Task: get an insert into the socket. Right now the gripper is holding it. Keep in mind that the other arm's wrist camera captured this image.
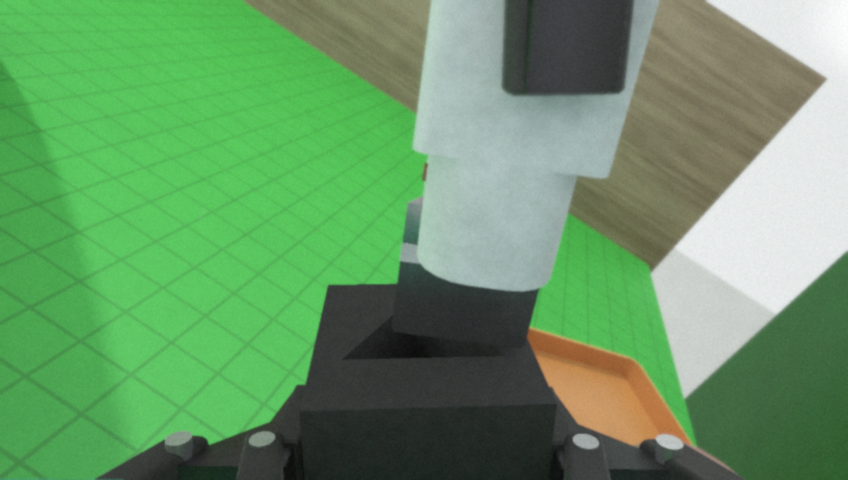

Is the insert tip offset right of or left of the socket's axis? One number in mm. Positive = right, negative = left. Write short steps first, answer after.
Tip at x=456, y=319, socket at x=421, y=333
Gap along the axis ≈ 3.0 mm
Pushed straight in, it lands at x=456, y=332
Its miss has a component of 34.6 px right
Scale that way ≈ 4.68 px/mm
Offset = 34.6 / 4.68 = 7.4 mm
Answer: 7.4
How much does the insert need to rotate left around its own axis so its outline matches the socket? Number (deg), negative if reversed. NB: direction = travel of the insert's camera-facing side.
-5
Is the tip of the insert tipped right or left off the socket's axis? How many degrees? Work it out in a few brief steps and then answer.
Tip at x=456, y=319
30 mm back along its center line: x=481, y=187
If it were straight, that would be at x=462, y=182
The difference has a component of 19.2 px right
At about 5.25 px/mm, that's 19.2 / 5.25 = 3.7 mm
Its back end leans asin(3.7 / 30) = 7° that way, so its tip points left
Answer: Left, 7 degrees
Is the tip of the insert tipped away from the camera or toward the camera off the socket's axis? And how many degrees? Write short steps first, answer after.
If it were straight, the insert would be seen about 61° from end-on
It's seen about 57° from end-on
Its back end leans 61 - 57 = 4° toward the camera, so its tip points away from the camera
Answer: Away, 4 degrees
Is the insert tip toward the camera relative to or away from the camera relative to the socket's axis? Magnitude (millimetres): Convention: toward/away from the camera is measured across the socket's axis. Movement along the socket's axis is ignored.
Away, 0.9 mm
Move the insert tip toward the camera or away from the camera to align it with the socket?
Toward
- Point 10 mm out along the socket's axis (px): x=422, y=291
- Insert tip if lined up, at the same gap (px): x=421, y=320
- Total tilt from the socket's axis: 8 degrees
